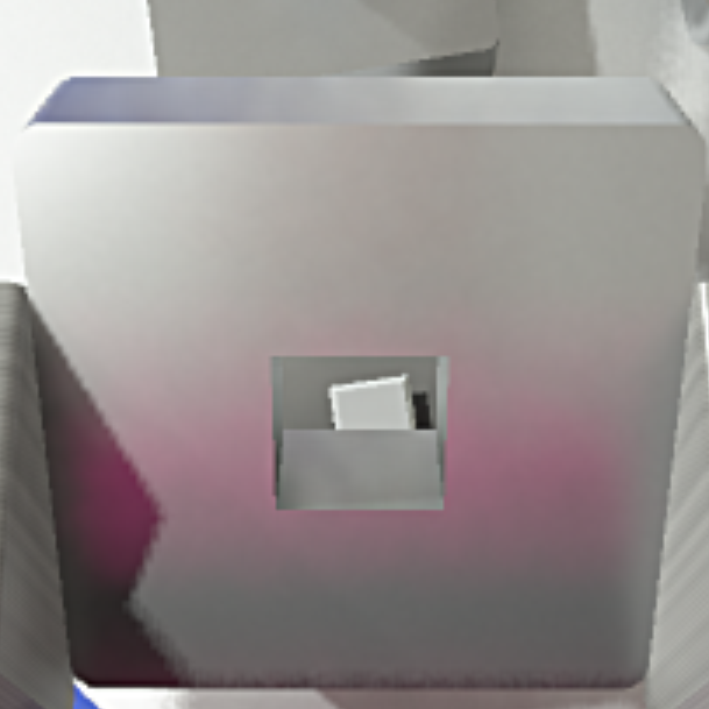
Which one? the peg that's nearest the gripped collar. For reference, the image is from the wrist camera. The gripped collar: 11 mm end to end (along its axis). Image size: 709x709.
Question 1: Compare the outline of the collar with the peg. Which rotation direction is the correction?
Counterclockwise
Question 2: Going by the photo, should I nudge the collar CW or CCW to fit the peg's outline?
Nudge it 9° CCW.
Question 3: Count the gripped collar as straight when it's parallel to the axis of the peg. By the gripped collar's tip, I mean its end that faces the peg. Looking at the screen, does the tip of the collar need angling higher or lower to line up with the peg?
Lower
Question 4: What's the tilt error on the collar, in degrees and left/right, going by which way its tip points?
2° left
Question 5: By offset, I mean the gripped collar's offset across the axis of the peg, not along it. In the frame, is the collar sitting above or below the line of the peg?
Above
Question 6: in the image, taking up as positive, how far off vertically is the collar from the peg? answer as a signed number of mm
+1.3 mm
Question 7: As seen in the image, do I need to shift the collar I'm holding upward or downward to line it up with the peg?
downward
